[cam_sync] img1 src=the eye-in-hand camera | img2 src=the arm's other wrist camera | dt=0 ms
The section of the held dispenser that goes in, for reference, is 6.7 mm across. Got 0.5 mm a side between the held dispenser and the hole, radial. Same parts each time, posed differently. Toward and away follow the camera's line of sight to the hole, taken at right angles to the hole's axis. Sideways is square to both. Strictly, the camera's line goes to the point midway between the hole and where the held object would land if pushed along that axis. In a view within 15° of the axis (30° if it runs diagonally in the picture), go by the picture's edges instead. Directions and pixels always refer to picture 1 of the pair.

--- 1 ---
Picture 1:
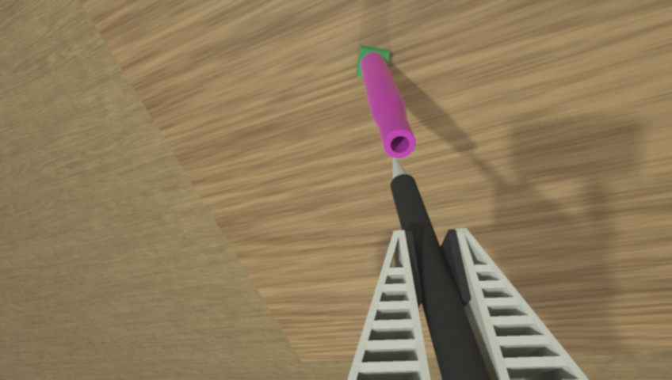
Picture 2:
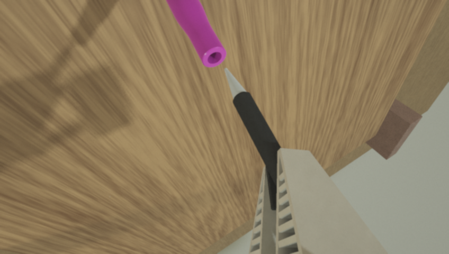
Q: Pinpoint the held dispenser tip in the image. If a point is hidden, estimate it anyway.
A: x=394, y=159
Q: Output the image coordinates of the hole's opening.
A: x=399, y=144
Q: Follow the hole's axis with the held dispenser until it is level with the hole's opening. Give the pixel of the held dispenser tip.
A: x=390, y=145
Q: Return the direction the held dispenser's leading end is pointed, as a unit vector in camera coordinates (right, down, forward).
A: [-0.03, -0.54, 0.84]

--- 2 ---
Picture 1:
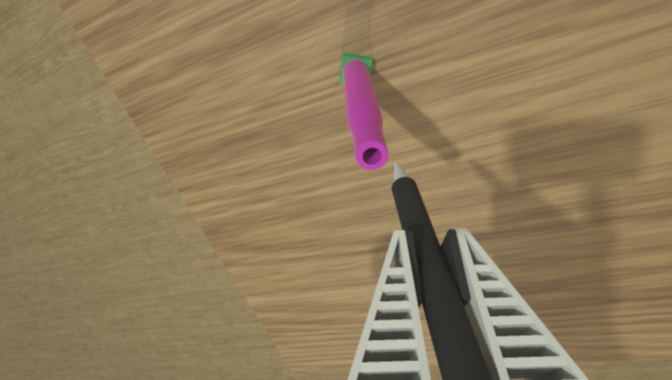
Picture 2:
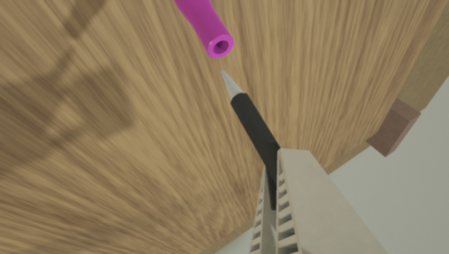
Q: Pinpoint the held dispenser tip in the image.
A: x=396, y=163
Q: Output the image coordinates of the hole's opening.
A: x=372, y=156
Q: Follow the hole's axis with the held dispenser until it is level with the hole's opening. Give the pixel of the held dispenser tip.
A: x=393, y=155
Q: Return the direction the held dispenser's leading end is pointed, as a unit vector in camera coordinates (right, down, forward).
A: [-0.02, -0.51, 0.86]

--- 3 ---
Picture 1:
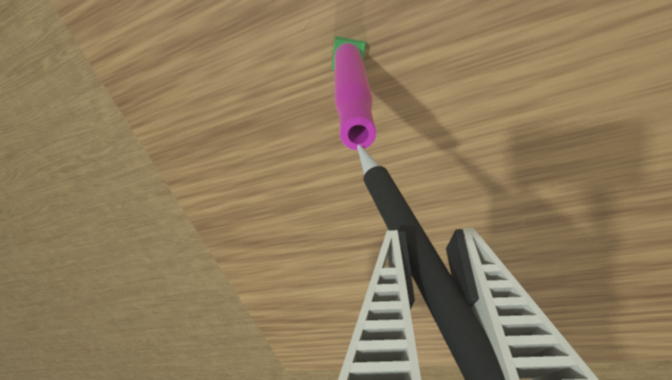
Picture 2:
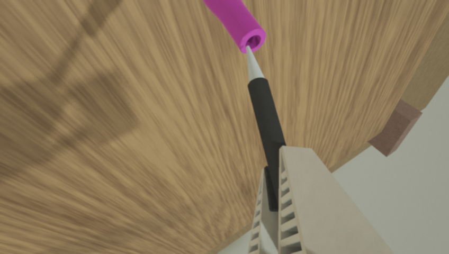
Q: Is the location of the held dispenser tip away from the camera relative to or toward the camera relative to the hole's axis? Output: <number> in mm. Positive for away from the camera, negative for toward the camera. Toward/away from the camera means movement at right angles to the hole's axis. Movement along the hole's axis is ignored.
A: 4
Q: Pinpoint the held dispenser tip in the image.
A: x=359, y=146
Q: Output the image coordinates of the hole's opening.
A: x=358, y=134
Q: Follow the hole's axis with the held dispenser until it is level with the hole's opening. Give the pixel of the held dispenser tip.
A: x=358, y=144
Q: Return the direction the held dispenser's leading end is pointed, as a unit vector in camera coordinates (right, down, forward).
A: [-0.27, -0.62, 0.73]

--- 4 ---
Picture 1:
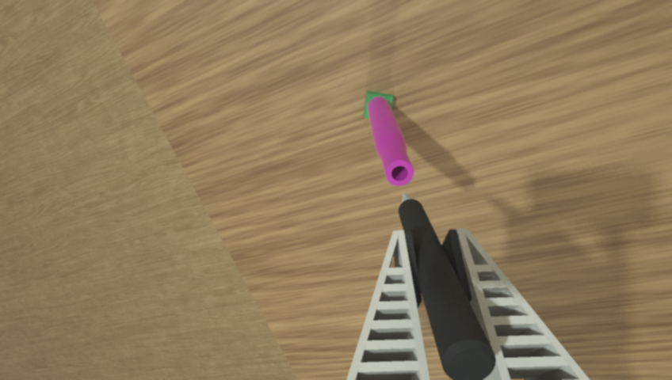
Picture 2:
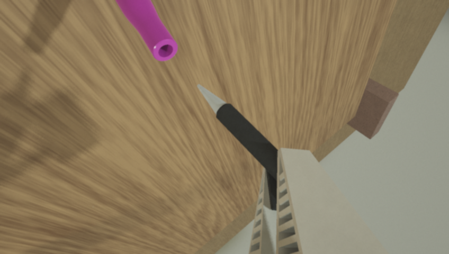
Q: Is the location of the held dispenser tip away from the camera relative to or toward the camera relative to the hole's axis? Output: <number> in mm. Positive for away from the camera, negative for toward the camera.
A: -4
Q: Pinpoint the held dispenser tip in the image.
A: x=404, y=194
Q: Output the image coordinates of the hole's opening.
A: x=399, y=173
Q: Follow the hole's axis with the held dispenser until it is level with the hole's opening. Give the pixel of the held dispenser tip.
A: x=396, y=167
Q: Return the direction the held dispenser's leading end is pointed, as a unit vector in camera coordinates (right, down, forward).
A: [0.05, -0.27, 0.96]

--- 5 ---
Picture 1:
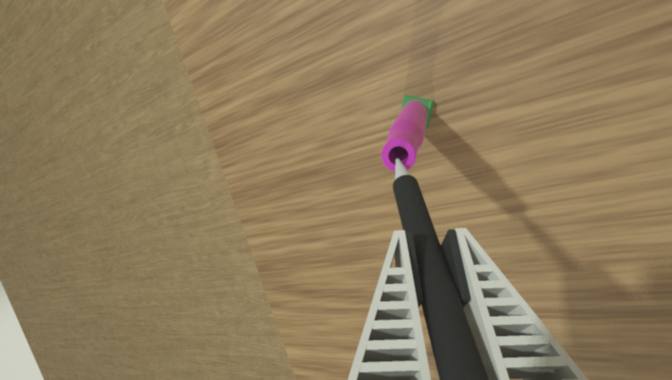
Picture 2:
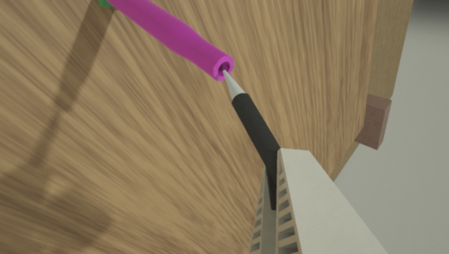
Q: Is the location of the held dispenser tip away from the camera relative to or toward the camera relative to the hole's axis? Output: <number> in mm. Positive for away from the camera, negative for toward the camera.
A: 1
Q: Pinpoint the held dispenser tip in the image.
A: x=397, y=160
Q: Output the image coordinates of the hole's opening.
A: x=398, y=156
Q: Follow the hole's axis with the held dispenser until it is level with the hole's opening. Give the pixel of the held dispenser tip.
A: x=397, y=159
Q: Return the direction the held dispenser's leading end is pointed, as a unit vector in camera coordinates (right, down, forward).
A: [-0.01, -0.54, 0.84]

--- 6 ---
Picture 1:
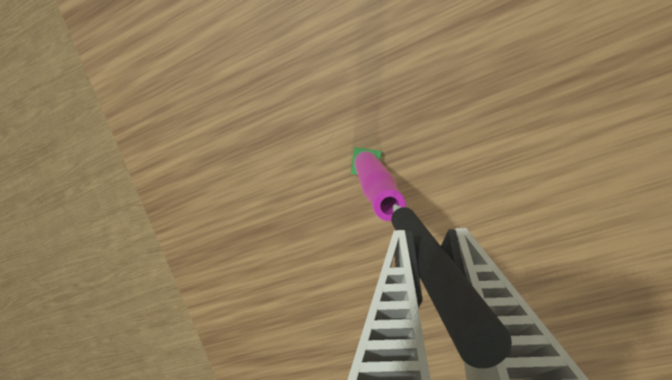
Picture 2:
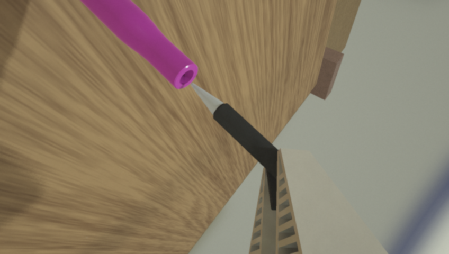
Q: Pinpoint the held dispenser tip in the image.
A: x=395, y=206
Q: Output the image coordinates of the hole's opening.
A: x=389, y=205
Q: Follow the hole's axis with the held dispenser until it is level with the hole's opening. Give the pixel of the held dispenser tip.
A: x=394, y=204
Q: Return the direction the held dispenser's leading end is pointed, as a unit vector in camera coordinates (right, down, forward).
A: [-0.01, -0.19, 0.98]
